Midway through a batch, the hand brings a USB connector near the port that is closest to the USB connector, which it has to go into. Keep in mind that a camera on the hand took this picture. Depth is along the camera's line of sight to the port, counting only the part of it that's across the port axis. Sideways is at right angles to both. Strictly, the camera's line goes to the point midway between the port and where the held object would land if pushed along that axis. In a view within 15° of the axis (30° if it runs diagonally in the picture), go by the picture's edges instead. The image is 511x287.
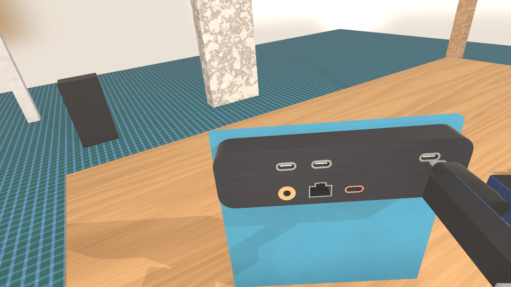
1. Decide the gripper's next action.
Tilt the USB connector's rear end 2° down in the image and 3° farther from the camera, pivoting on its leading end. Turn it 4° counterclockwise, as seen from its rear end. Move the USB connector 0.9 mm down in the image and 0.9 mm farther from the camera. Then push it straight in.
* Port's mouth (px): [429, 157]
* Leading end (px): [437, 162]
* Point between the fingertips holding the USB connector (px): [468, 186]
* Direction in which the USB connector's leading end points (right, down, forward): [0.02, -0.42, 0.91]
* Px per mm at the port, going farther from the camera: 1.5

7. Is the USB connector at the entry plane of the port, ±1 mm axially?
No
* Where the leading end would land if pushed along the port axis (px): [430, 155]
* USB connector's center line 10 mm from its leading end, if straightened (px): [448, 173]
